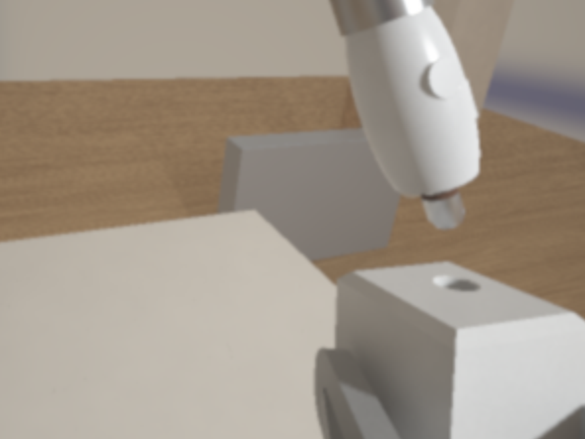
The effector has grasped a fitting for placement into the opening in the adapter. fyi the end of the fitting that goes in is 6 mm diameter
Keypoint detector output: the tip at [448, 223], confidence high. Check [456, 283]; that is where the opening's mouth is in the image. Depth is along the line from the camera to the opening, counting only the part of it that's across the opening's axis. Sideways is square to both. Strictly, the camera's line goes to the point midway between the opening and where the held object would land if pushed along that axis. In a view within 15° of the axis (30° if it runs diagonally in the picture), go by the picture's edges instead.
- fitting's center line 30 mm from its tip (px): [398, 62]
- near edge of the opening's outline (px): [456, 289]
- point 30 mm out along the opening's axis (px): [466, 113]
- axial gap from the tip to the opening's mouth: 10.6 mm
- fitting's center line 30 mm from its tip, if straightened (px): [458, 51]
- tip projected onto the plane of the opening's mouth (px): [445, 282]
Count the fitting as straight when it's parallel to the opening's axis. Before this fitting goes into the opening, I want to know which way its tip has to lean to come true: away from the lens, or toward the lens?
Toward the lens
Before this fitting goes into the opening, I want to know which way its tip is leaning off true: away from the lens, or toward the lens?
Away from the lens
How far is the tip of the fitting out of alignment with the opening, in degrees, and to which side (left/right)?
16.7 degrees, right
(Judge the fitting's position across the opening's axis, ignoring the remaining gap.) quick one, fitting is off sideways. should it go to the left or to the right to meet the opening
to the right
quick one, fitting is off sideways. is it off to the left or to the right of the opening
to the left
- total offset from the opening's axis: 1.7 mm
